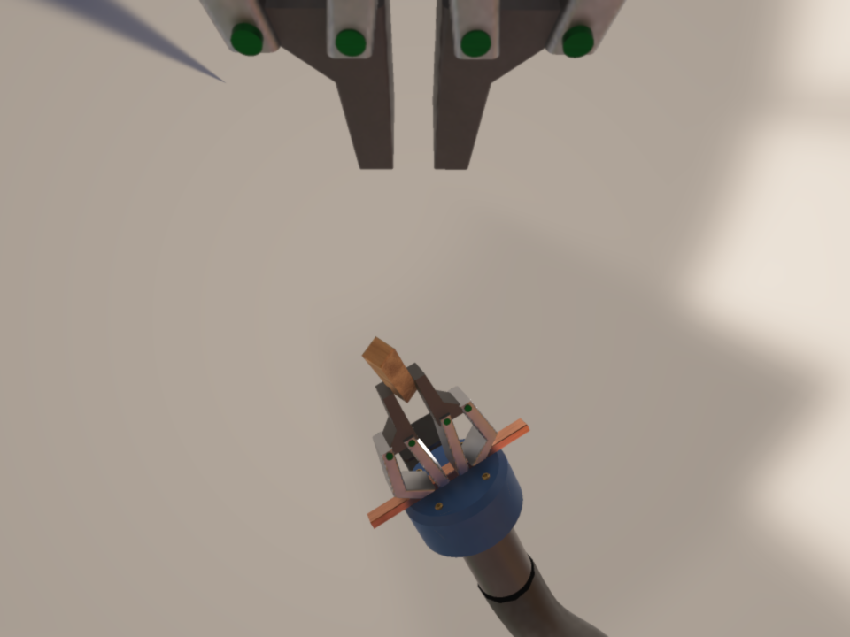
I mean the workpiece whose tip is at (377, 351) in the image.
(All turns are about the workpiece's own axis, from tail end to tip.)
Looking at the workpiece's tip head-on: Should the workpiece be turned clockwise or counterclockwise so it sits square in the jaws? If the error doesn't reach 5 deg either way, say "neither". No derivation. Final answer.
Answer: Clockwise
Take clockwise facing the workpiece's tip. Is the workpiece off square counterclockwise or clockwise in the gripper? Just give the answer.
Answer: Counterclockwise
